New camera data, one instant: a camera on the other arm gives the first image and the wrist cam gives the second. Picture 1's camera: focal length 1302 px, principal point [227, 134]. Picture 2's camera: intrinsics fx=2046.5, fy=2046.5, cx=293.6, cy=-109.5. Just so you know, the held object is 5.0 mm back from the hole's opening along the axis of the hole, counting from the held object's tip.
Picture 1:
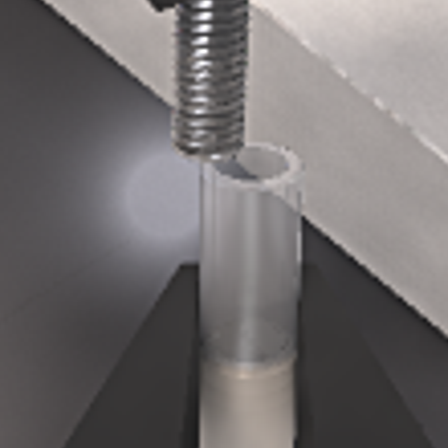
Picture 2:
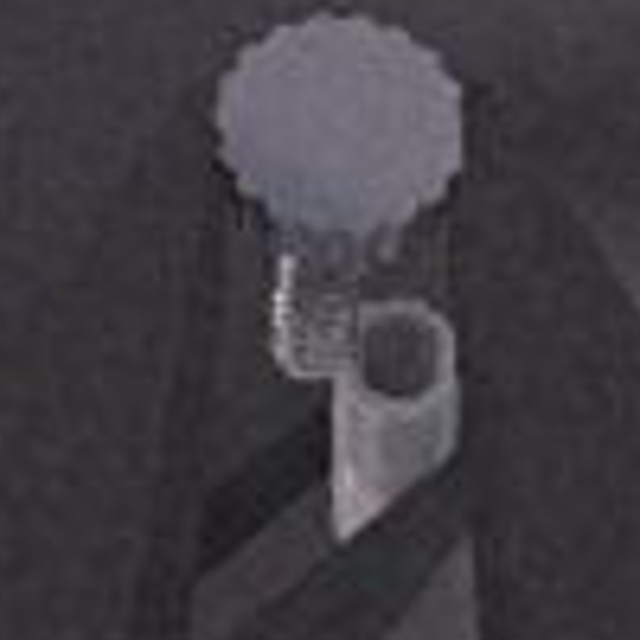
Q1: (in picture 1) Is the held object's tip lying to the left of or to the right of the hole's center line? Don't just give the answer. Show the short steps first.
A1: Tip at [207, 148], hole at [251, 163]
Gap along the axis ≈ 5.0 mm
Pushed straight in, it lands at [207, 189]
Its miss has a component of 43.5 px to the left
Scale that way ≈ 8.98 px/mm
Offset = 43.5 / 8.98 = 4.8 mm
=> left
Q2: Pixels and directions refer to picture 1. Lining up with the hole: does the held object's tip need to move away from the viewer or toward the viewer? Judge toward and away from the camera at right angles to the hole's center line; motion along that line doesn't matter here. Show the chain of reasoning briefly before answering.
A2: Picture 1: tip at [207, 148], hole at [251, 163]
Picture 2: tip at [314, 341], hole at [399, 356]
Let g be the gap along the axis, d the offset away from picture 1's camera, and s the offset to the right in picture 1
s ≈ -4.8 mm
In picture 1 it looks 1.6 mm out along the axis: 0.89 g + 0.46 d + 0.01 s = 1.6
In picture 2 it looks -7.7 mm across the axis (right is positive): 0.67 d + 0.75 s = -7.7
Solving: g = 5.0 mm, d = -6.1 mm
=> away
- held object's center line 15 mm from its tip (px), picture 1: [212, 15]
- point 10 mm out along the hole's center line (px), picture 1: [252, 82]
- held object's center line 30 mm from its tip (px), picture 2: [334, 179]
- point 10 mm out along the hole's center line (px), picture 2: [402, 309]
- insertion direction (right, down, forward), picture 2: [0.01, 0.60, 0.80]
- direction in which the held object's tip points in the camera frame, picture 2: [-0.04, 0.60, 0.80]
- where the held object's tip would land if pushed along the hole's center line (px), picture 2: [314, 363]
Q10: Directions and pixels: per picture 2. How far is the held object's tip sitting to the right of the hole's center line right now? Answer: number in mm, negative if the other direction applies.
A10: -7.8
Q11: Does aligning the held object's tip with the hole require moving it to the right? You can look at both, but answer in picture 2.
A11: yes
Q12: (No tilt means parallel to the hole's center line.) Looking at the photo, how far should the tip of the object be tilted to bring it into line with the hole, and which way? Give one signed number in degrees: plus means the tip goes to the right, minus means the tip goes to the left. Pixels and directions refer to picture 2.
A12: 3°
